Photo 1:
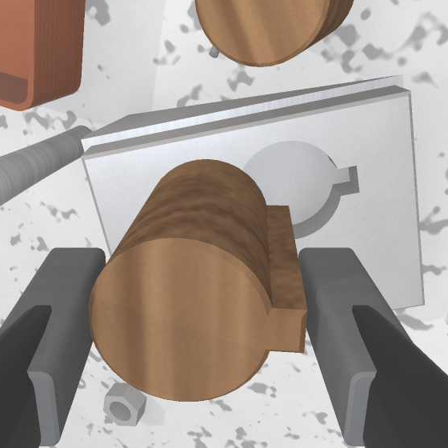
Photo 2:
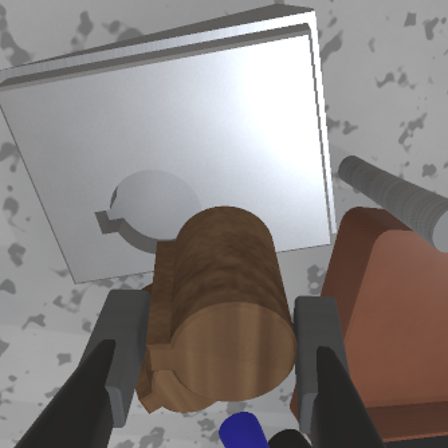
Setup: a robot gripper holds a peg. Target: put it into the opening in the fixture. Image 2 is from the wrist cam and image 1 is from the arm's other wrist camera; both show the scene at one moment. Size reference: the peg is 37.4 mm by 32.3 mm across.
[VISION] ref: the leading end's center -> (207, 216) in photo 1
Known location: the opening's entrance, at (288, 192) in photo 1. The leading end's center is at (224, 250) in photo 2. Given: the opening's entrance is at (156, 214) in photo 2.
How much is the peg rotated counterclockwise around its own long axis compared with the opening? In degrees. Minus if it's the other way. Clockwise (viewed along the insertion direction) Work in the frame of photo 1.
-12
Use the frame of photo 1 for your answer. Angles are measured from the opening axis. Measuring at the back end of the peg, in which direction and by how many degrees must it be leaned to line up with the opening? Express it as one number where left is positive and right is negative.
-4°
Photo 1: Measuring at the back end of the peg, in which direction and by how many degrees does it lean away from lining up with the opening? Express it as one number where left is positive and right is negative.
+4°
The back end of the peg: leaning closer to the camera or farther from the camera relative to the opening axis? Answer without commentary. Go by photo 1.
Closer
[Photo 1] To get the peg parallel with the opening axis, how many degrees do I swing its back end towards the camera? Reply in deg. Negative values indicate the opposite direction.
-2
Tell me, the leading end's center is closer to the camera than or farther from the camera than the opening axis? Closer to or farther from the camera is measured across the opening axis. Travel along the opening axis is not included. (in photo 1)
Closer
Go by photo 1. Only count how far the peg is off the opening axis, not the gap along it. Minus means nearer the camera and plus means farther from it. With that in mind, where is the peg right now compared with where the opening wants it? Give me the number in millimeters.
-6 mm
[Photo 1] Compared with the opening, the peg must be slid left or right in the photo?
Right
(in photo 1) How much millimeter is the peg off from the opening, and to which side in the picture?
24 mm to the left
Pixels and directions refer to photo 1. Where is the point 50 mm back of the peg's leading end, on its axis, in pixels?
(182, 314)
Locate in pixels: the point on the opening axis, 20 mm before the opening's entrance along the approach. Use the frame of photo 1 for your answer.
(298, 214)
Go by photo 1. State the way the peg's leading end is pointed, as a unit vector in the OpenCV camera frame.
[0.10, -0.33, 0.94]
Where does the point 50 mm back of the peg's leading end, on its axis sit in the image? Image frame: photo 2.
(232, 347)
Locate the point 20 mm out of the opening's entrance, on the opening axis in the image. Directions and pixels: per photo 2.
(148, 240)
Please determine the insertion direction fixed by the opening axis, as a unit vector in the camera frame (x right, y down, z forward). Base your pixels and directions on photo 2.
[-0.02, -0.58, 0.81]
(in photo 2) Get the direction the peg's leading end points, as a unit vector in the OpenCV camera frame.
[-0.10, -0.59, 0.80]
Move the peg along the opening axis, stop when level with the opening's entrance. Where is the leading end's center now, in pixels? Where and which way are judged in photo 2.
(227, 218)
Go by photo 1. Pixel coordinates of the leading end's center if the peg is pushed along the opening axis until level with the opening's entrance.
(208, 188)
